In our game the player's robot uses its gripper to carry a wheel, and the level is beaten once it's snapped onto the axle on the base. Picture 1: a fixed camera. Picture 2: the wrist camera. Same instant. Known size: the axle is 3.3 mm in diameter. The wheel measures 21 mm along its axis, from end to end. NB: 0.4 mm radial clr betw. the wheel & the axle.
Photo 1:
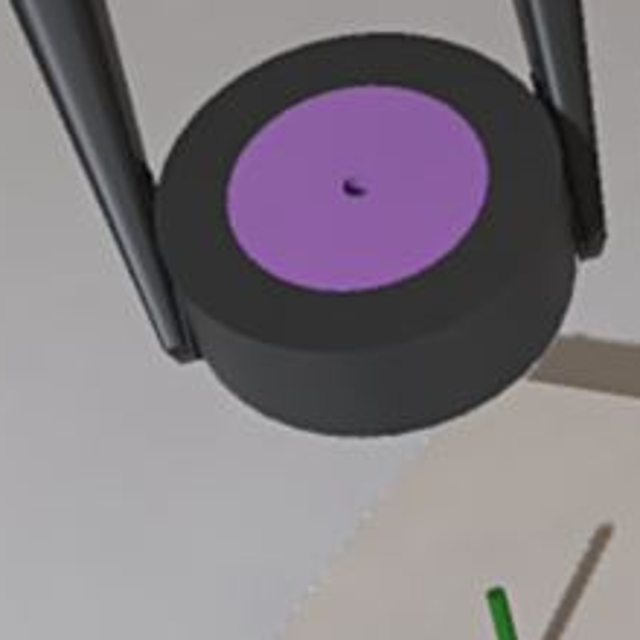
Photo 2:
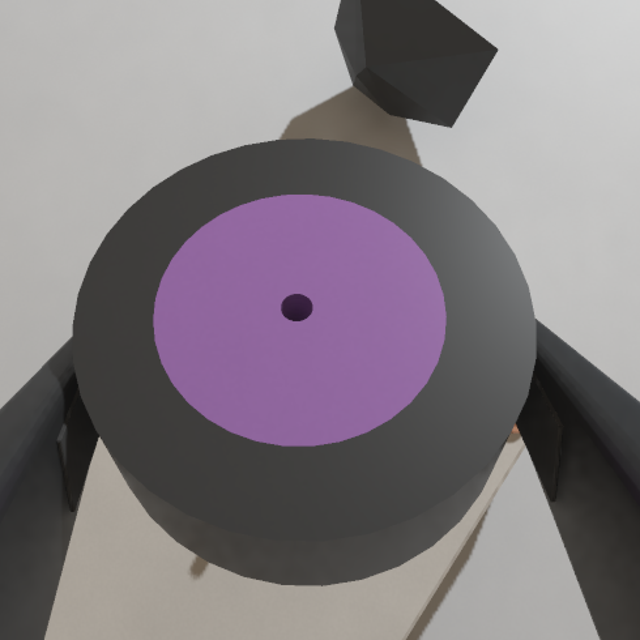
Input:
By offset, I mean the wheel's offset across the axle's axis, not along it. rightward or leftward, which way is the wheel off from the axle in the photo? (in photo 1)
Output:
leftward

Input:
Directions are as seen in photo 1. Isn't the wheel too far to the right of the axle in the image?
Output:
No

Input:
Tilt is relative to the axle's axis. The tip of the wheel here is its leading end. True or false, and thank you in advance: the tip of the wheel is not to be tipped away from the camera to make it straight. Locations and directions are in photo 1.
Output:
True

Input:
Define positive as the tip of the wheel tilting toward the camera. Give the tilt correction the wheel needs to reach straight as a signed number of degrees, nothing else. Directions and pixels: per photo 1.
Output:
17

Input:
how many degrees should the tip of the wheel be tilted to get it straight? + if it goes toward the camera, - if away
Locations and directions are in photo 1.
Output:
+17°

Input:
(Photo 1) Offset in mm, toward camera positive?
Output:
-5.8 mm
